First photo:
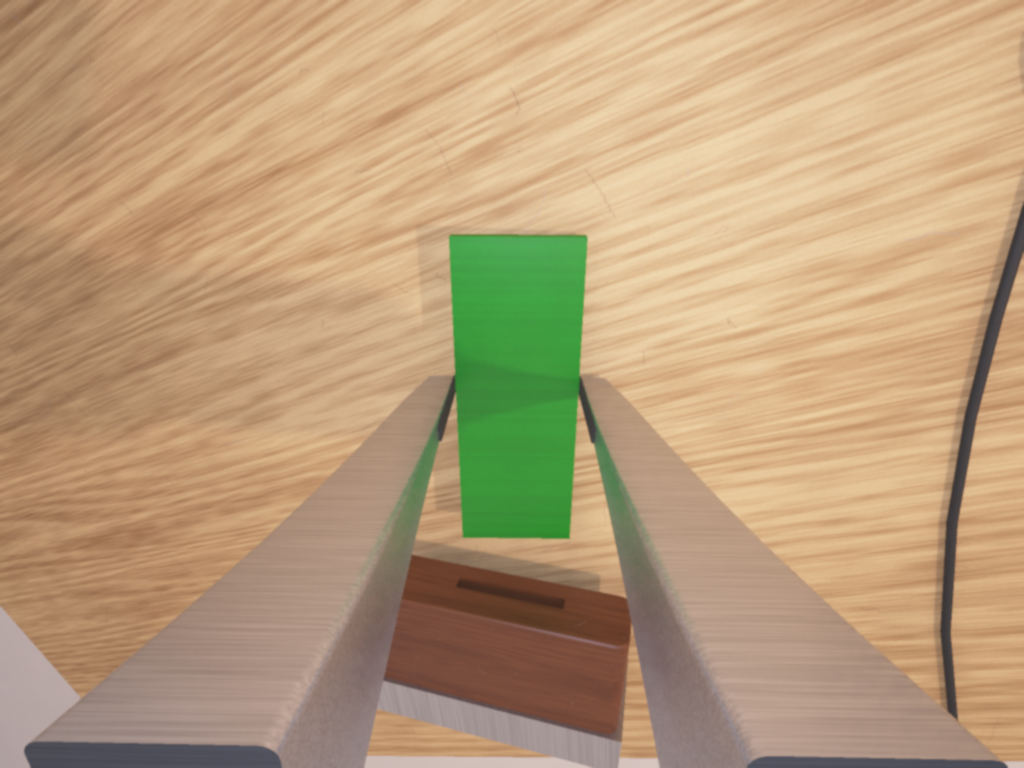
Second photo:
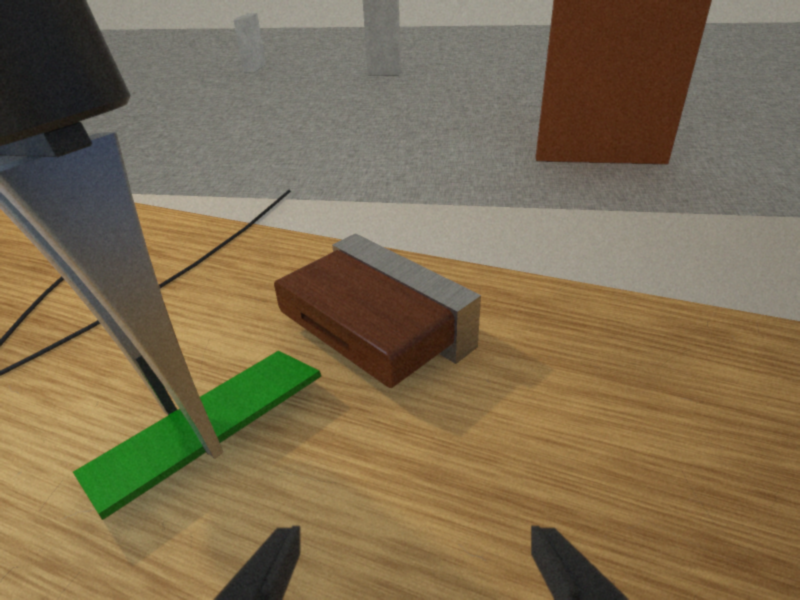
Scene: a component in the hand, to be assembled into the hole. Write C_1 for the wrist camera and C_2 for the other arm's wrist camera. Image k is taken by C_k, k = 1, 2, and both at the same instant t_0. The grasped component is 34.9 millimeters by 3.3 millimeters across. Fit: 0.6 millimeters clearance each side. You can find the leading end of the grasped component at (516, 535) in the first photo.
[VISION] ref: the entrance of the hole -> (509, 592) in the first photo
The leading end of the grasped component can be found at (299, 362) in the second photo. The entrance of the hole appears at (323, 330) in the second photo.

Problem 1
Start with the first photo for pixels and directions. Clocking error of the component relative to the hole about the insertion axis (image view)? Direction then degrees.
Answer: CCW 13.9 deg
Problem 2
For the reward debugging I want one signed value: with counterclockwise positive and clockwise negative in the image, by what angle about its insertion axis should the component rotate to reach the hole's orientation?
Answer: -13.9°
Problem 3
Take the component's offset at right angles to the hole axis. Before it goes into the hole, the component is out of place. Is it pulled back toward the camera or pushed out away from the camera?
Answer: Pushed out
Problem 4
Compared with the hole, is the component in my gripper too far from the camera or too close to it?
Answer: It's too far from the camera.
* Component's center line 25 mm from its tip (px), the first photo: (516, 471)
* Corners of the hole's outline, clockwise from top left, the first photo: (460, 577), (565, 598), (563, 609), (455, 586)
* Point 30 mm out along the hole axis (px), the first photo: (510, 519)
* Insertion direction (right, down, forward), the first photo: [0.00, 0.90, 0.43]
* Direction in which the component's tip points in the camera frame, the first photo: [0.00, 0.90, 0.43]
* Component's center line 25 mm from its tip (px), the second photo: (253, 391)
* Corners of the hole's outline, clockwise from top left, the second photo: (300, 311), (348, 344), (349, 351), (301, 318)
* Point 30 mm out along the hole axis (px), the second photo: (270, 362)
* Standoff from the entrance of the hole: 16.1 mm
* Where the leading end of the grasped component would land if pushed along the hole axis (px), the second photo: (326, 345)
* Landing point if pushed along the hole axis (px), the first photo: (515, 572)
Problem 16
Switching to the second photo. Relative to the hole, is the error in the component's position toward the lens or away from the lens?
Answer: Away from the lens
